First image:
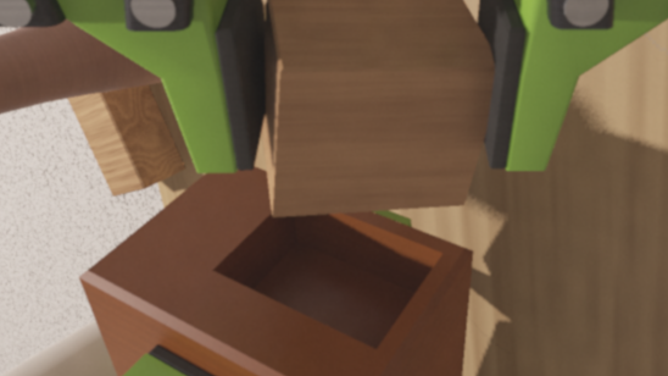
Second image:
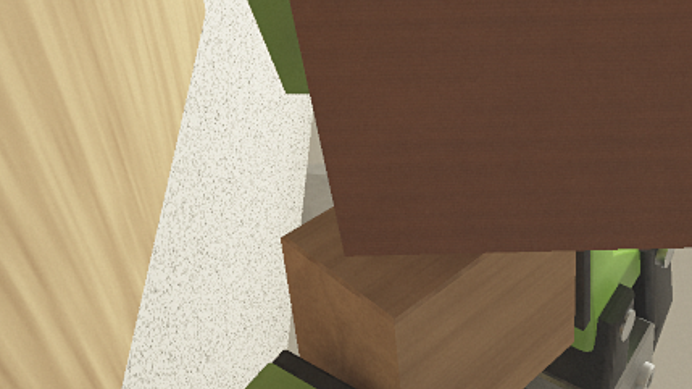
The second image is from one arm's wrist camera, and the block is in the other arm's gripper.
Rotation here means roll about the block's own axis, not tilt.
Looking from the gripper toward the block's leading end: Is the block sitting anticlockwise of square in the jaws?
Yes

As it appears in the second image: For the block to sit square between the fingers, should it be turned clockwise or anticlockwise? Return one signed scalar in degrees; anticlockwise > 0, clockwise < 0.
11

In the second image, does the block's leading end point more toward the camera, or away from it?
Toward

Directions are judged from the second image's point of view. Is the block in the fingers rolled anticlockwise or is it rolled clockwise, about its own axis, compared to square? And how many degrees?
Clockwise, 11 degrees

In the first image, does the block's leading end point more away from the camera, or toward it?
Away
